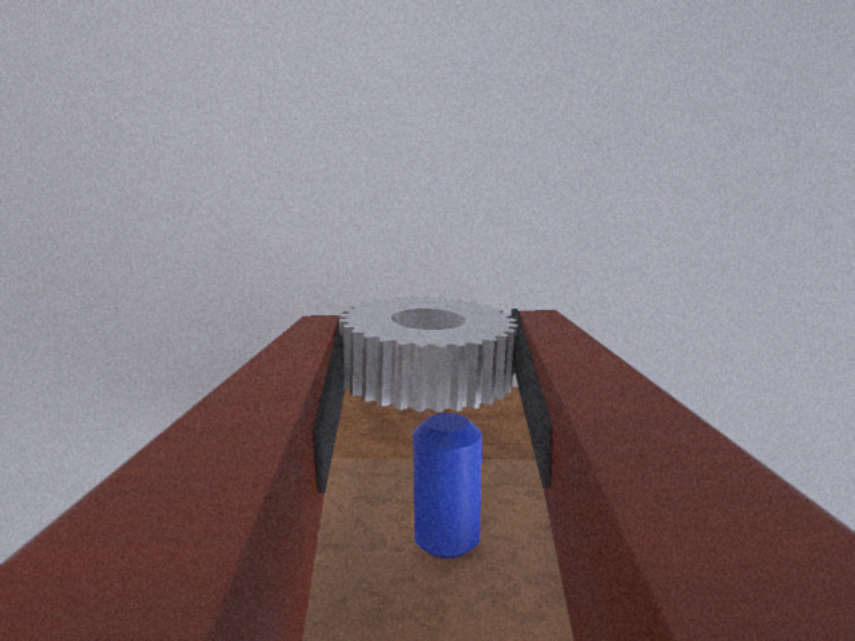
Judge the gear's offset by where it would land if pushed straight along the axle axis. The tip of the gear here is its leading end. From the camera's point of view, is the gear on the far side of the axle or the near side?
The near side

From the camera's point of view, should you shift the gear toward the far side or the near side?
The far side

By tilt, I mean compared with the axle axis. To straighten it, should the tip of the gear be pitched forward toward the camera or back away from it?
The tip should be pitched back away from the camera.

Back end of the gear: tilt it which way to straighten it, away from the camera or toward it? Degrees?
Toward the camera, 2°

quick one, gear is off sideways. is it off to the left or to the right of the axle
to the left

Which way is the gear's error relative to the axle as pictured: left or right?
Left

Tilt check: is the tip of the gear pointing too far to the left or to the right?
left

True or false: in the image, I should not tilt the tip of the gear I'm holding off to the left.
True
